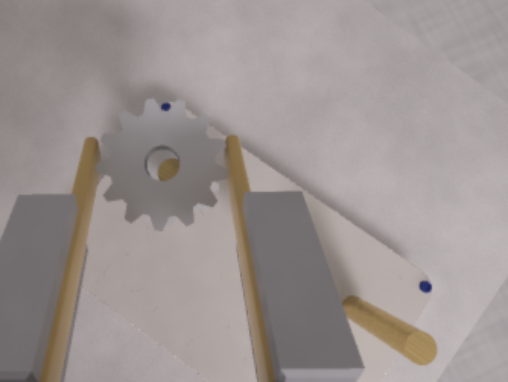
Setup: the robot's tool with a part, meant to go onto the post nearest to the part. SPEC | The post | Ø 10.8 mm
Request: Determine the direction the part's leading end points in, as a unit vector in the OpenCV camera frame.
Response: [0.01, 0.10, 1.00]
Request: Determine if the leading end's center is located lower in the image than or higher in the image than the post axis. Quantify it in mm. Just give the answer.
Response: 2.5 mm higher
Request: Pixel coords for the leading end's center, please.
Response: [163, 165]
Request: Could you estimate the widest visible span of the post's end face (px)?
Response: 30
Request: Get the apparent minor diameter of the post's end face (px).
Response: 30
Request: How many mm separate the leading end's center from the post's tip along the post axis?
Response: Unclear from nearly end-on: probably 0 to 12 mm. A side view would settle it.
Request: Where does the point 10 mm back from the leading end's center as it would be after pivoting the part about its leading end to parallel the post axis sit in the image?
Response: [162, 163]
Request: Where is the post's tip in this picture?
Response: [172, 173]
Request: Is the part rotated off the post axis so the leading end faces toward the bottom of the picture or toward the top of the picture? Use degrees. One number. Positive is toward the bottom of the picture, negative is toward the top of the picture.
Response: -2
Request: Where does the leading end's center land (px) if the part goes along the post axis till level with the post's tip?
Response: [163, 166]
